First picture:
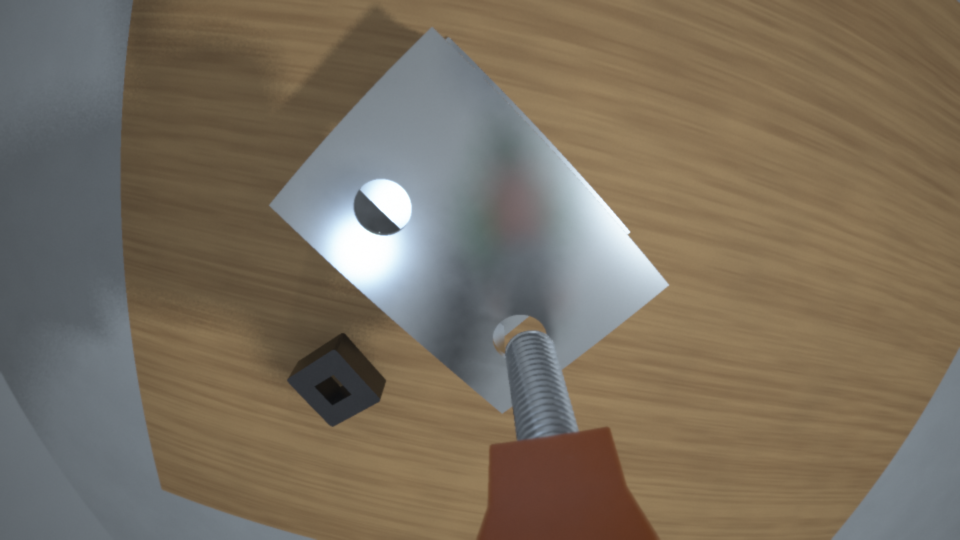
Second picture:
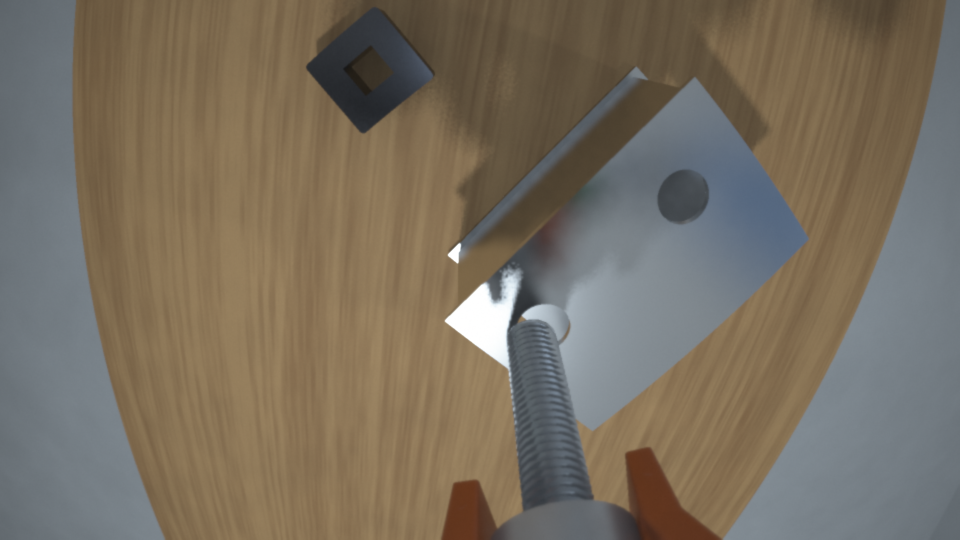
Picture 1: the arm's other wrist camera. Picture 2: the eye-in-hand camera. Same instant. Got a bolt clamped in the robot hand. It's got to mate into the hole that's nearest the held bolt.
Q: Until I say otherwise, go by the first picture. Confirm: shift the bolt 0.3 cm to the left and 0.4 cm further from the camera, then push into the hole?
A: No. That move goes the wrong way. Swing the bolt's rear end 3° to the left, pivoting on its leading end. Move the bolt 0.3 cm to the left and 0.4 cm nearer to the camera. Then guide it straight in.
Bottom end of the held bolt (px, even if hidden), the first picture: [530, 350]
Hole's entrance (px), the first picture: [519, 338]
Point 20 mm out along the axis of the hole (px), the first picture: [522, 375]
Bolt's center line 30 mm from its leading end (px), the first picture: [542, 412]
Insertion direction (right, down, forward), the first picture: [0.03, -0.39, 0.92]
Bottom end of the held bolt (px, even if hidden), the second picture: [531, 339]
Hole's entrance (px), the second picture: [543, 328]
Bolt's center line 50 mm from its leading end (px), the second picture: [551, 464]
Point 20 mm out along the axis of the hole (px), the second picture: [554, 366]
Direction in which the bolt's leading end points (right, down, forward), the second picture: [-0.02, -0.47, 0.88]
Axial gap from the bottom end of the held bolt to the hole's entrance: 0.1 cm
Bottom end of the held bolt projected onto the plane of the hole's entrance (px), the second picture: [530, 338]
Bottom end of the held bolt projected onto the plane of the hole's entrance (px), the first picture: [529, 349]
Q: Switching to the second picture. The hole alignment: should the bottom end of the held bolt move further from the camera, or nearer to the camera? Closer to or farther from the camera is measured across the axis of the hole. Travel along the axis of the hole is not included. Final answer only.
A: Nearer
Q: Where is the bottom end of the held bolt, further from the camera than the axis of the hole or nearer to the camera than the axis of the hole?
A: Further
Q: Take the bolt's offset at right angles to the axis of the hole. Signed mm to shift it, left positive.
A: -5 mm
